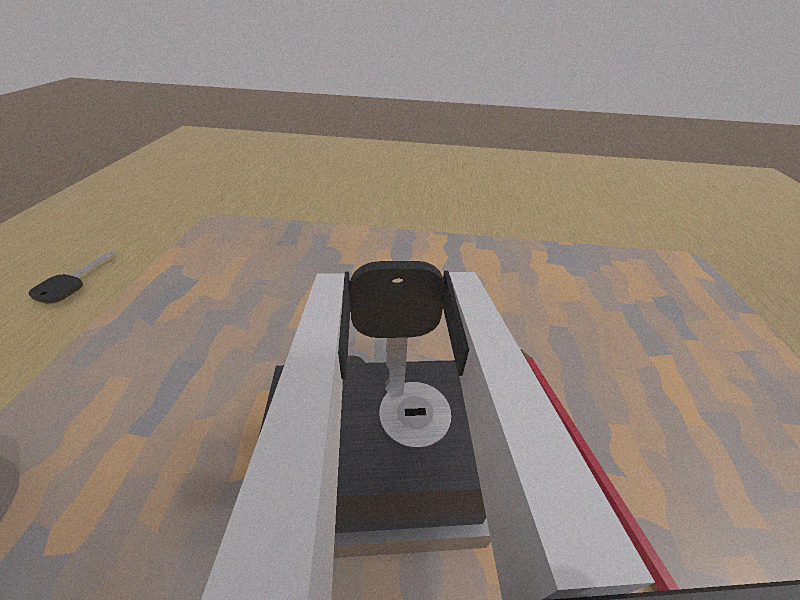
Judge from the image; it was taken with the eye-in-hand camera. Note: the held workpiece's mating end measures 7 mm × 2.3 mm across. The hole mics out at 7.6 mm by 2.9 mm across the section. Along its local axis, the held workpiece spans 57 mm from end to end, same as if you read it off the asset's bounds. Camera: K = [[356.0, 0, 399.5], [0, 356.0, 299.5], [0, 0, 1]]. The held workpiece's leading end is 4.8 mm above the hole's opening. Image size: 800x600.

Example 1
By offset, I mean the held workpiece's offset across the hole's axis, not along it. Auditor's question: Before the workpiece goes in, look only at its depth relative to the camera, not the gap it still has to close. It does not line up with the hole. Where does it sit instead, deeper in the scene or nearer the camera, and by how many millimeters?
Deeper in the scene, 2.6 mm

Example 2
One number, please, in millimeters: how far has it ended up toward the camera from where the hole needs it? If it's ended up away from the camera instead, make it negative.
-2.6 mm

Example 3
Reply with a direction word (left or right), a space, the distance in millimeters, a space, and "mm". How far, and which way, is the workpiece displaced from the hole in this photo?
left 8.2 mm
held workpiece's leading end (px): x=393, y=396
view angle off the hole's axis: 31°
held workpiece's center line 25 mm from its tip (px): x=395, y=350
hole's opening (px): x=415, y=412

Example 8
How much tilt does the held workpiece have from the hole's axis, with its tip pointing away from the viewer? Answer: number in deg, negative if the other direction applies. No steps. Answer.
0
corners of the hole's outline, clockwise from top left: x=404, y=408, x=425, y=408, x=426, y=415, x=405, y=416
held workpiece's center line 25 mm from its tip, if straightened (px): x=395, y=350
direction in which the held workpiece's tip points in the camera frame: [-0.03, 0.74, 0.67]
